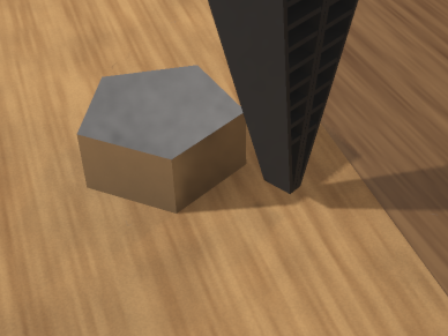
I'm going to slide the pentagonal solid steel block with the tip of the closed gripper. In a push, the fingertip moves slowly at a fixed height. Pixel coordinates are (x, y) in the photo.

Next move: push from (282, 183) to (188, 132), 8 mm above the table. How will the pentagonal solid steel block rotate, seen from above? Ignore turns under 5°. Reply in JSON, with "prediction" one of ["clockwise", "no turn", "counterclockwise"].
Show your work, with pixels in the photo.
In the photo, it goes mostly left.
The center of mass is at (161, 134). Projected to the push's height, it's at (162, 143).
The push's line passes above the center of mass.
Pushing left, above the center of mass, turns it counterclockwise.
Answer: {"prediction": "counterclockwise"}
